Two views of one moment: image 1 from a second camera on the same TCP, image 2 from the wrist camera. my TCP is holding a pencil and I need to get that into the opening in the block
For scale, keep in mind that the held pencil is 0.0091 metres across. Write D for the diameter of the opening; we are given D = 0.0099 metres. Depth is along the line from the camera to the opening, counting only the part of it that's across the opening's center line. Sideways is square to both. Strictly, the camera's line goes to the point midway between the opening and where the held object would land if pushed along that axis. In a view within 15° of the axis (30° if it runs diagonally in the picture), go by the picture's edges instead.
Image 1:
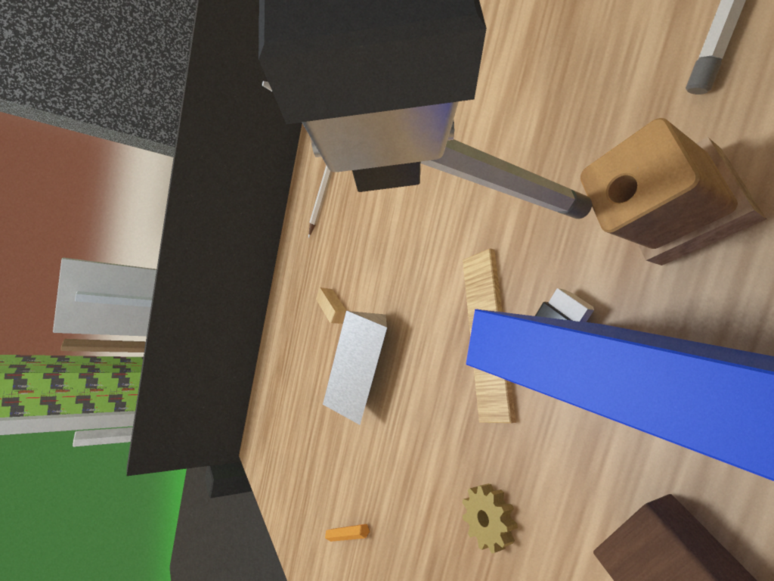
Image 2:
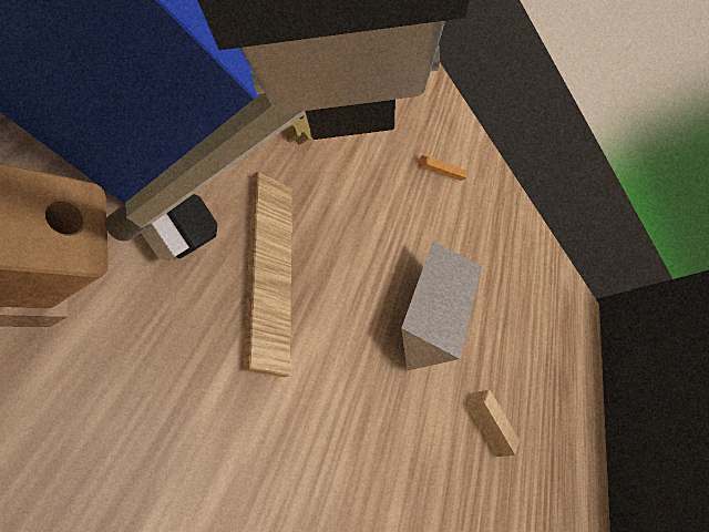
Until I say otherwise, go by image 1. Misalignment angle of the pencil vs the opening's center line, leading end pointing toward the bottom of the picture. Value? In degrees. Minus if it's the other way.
-1

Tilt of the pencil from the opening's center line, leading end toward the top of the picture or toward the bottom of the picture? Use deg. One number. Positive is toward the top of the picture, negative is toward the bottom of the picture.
1

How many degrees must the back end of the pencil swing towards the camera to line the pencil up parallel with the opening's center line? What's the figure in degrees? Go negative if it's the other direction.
-1

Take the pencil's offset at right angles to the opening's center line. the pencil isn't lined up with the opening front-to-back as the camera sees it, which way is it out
back, away from the camera
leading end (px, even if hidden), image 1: (581, 207)
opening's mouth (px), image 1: (621, 188)
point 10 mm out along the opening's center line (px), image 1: (607, 181)
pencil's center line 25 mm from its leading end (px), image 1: (541, 192)
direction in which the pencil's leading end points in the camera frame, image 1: [0.82, 0.10, 0.57]
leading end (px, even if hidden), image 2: (119, 227)
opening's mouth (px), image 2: (65, 216)
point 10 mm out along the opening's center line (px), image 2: (81, 203)
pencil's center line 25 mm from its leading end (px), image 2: (163, 194)
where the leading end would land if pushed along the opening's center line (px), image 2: (117, 229)
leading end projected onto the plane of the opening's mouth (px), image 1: (583, 208)

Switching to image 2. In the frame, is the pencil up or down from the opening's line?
It's down from the line in the frame.
